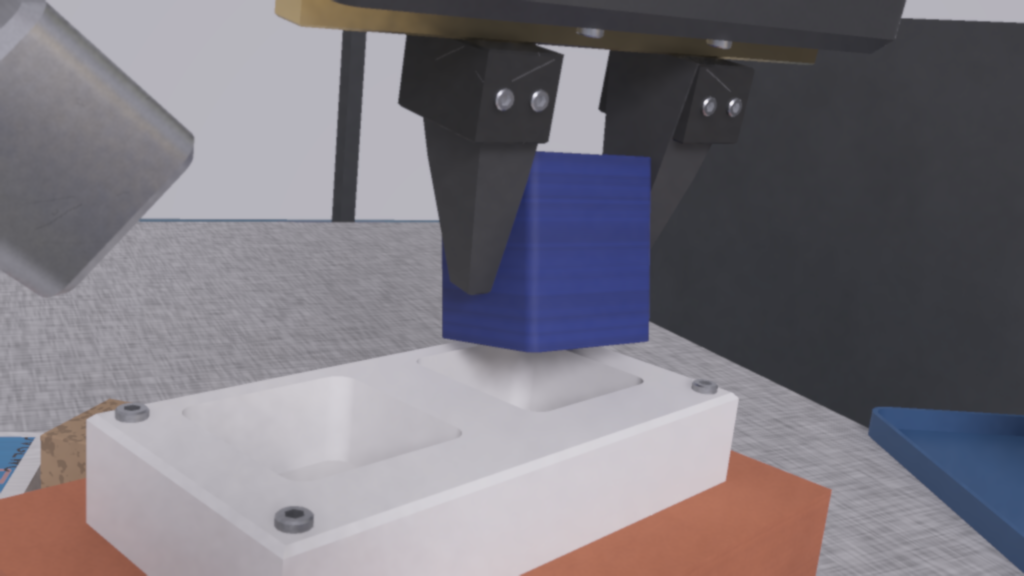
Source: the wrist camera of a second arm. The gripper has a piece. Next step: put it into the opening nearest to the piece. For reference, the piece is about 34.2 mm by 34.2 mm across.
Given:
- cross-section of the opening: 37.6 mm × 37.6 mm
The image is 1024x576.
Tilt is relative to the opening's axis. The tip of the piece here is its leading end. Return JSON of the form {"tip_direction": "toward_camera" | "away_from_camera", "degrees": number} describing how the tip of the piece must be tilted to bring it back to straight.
{"tip_direction": "away_from_camera", "degrees": 10}
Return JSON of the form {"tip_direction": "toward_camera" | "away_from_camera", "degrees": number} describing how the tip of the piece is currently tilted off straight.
{"tip_direction": "toward_camera", "degrees": 10}
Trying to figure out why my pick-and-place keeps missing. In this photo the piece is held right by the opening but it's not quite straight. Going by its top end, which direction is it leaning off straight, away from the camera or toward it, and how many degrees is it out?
Away from the camera, 10°
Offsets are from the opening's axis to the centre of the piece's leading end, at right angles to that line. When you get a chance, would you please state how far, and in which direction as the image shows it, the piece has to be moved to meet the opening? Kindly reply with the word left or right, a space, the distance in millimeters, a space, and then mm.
left 2.2 mm
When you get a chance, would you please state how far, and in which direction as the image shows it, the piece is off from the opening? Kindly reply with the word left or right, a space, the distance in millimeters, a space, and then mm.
right 2.2 mm
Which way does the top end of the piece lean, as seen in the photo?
Left
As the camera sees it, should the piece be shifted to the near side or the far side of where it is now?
the near side
